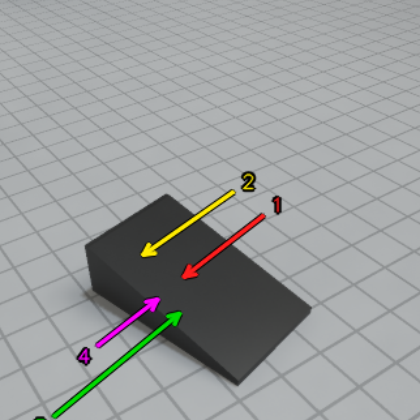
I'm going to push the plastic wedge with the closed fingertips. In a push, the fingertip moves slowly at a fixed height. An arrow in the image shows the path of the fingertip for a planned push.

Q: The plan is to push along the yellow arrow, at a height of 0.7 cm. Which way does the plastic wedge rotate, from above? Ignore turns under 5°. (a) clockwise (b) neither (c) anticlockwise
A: c
